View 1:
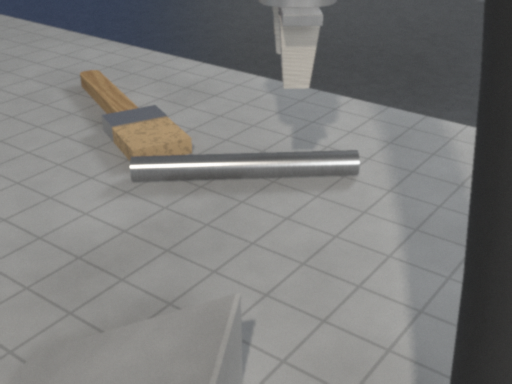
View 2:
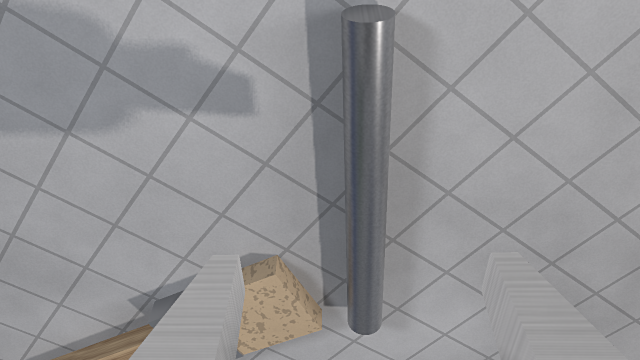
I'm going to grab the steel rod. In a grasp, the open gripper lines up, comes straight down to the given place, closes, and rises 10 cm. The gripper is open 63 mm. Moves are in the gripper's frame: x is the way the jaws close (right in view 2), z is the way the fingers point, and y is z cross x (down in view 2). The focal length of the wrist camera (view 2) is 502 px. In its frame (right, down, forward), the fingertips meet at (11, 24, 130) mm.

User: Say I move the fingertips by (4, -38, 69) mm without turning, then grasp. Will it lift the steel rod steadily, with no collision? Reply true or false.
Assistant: true

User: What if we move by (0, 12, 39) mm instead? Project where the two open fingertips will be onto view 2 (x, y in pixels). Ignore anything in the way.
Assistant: (261, 210) and (449, 208)

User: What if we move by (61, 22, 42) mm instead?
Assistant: (438, 225) and (621, 223)

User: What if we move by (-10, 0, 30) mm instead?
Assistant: (222, 200) and (427, 197)

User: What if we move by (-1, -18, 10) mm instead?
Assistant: (236, 194) and (484, 191)

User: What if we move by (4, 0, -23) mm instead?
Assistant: (245, 349) and (529, 347)

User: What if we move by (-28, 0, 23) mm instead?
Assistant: (157, 216) and (369, 213)
